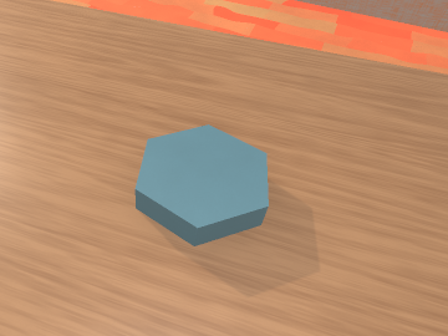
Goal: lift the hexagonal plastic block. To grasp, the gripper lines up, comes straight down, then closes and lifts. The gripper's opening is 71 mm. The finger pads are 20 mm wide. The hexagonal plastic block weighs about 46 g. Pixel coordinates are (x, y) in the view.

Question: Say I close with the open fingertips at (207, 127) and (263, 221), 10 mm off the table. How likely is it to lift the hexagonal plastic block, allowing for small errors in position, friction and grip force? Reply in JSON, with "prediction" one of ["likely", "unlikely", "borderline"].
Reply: {"prediction": "likely"}
